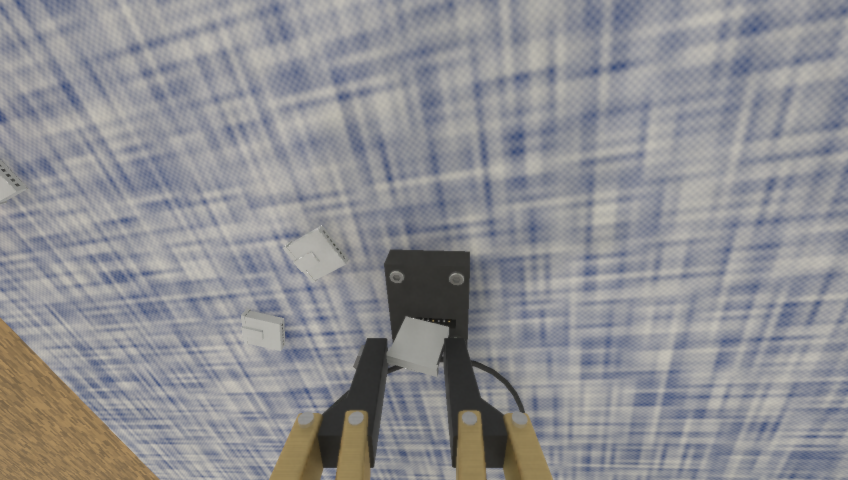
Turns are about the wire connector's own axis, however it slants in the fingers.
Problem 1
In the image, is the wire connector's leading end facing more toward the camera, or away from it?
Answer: away
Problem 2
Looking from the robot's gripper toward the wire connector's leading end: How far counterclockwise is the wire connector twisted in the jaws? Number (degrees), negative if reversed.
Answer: 3
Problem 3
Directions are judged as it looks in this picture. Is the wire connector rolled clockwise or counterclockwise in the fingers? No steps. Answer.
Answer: counterclockwise
